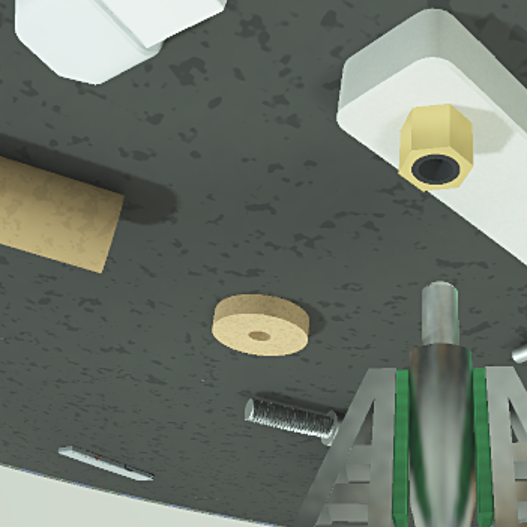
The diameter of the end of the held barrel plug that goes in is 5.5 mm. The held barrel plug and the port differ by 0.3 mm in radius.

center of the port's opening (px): (435, 169)
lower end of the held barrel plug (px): (439, 287)
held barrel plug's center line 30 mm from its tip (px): (442, 482)
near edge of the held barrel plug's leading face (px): (439, 281)
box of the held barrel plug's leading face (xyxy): [427, 281, 451, 292]
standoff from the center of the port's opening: 23 mm
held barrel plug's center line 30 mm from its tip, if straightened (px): (439, 479)
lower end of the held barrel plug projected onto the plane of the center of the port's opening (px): (439, 170)
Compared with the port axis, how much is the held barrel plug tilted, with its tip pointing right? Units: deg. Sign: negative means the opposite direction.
-1
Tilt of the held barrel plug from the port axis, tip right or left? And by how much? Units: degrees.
left, 1 degree
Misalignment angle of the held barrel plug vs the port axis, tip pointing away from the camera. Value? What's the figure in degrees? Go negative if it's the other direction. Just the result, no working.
-4
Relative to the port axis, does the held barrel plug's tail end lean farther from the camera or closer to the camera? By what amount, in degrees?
farther, 4 degrees
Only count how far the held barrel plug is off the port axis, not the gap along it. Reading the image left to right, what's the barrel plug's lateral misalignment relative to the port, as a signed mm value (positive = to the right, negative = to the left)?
+1 mm
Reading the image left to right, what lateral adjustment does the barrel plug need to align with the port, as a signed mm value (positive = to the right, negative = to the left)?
-1 mm
